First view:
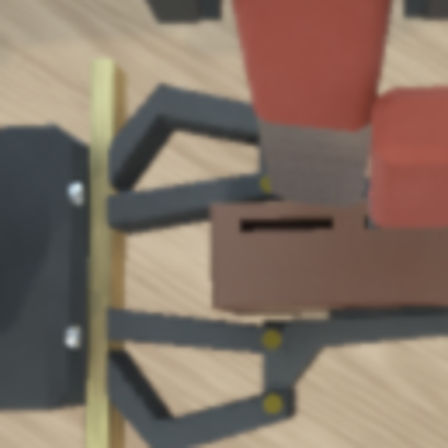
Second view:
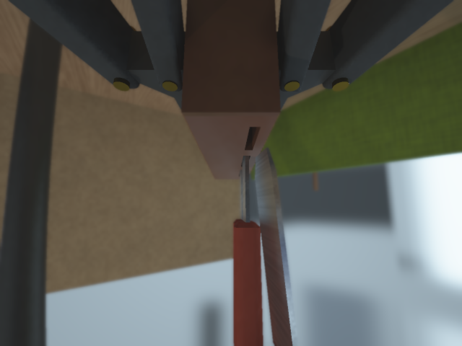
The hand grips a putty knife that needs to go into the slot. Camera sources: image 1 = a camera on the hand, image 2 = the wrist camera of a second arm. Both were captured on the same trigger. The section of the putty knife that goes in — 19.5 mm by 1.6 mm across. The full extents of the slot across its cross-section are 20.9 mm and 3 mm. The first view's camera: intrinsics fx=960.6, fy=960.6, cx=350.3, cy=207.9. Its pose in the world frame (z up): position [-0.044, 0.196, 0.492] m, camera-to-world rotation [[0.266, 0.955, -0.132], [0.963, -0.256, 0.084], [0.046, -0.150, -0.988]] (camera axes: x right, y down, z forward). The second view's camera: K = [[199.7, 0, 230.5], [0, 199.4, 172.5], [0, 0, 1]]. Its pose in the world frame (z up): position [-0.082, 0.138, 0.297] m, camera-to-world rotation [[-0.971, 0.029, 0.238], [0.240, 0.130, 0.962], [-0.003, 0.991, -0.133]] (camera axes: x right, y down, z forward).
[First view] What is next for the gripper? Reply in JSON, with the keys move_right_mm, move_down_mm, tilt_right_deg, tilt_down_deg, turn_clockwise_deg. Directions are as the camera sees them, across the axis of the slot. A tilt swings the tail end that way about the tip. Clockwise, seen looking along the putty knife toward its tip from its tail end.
{"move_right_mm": -7.0, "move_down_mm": 4.5, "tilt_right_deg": -2, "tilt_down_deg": 5, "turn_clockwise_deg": -8}
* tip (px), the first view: x=317, y=203
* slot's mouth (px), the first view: x=286, y=224
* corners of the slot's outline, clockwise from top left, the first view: x=240, y=219, x=332, y=216, x=333, y=229, x=240, y=232
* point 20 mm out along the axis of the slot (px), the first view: x=278, y=211
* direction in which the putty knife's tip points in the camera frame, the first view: [-0.03, 0.24, 0.97]
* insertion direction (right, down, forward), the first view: [0.01, 0.15, 0.99]
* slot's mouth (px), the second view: x=251, y=140
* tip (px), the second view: x=261, y=152
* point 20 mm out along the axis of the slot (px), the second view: x=252, y=203
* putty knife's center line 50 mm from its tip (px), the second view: x=279, y=306
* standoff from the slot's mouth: 2 mm
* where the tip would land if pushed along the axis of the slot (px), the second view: x=261, y=147
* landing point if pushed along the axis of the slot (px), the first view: x=317, y=204
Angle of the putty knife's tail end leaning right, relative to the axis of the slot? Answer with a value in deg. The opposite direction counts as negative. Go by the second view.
5
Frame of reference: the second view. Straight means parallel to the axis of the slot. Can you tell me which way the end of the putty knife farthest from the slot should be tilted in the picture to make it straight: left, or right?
Left
